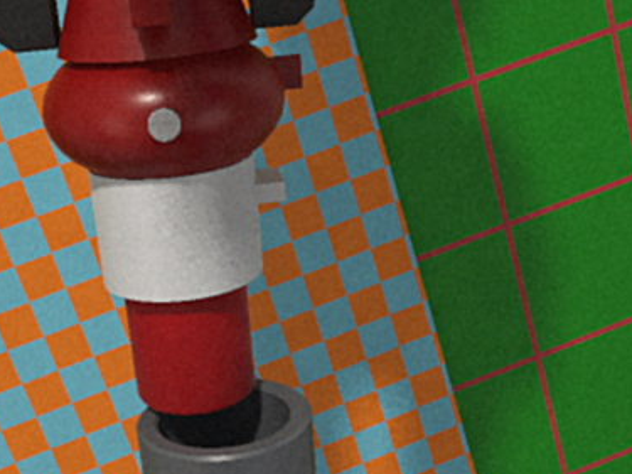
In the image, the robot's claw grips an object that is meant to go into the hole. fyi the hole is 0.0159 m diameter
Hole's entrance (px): (223, 414)
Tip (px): (196, 388)
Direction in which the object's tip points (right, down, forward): [0.09, 0.92, 0.39]
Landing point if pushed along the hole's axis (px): (197, 399)
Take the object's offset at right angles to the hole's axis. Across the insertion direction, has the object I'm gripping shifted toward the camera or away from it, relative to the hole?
It has shifted away from the camera.
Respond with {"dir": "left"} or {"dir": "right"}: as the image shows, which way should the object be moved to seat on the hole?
{"dir": "right"}
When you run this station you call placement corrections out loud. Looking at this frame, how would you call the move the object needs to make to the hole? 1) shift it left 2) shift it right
2
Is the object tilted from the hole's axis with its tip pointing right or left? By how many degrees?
0.0 degrees
